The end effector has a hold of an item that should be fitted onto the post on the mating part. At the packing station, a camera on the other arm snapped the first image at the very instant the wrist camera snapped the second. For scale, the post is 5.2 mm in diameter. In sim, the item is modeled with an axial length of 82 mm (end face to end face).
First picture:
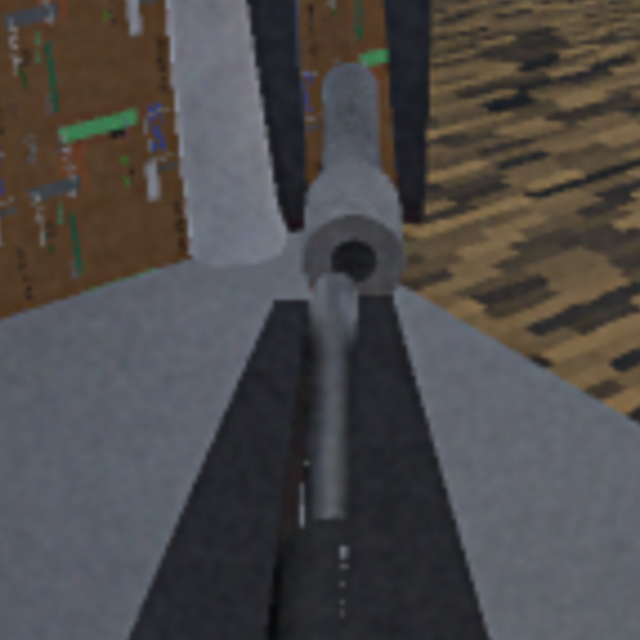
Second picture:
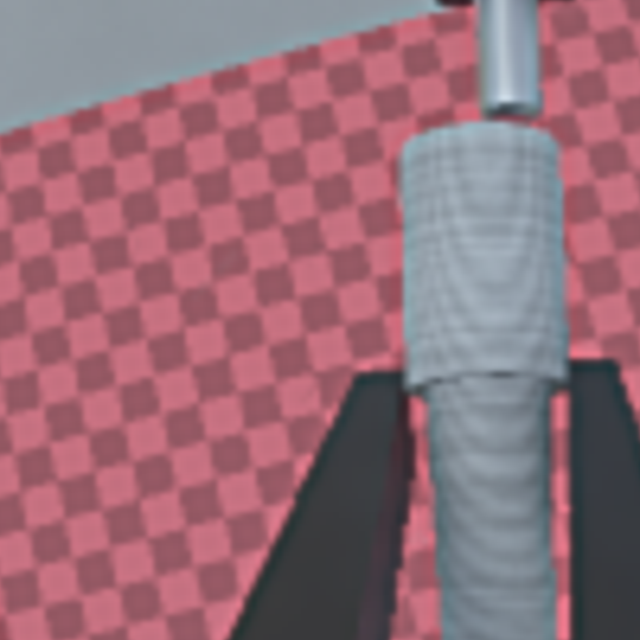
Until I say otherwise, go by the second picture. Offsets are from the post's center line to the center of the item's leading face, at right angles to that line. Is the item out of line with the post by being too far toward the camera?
Yes
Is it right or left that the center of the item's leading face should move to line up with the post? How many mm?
3 mm right
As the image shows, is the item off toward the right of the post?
No
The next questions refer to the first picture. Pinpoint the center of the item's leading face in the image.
(353, 262)
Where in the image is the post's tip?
(334, 290)
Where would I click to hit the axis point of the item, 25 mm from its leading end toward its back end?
(352, 193)
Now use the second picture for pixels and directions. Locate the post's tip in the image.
(511, 122)
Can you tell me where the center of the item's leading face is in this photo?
(480, 147)
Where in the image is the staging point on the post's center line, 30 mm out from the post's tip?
(525, 491)
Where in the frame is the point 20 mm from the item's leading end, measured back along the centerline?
(488, 395)
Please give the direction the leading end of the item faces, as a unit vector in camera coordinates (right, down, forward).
[-0.05, -0.98, 0.20]
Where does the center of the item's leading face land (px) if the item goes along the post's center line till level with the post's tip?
(479, 114)
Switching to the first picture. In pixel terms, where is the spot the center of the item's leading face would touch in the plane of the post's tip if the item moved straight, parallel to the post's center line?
(353, 271)
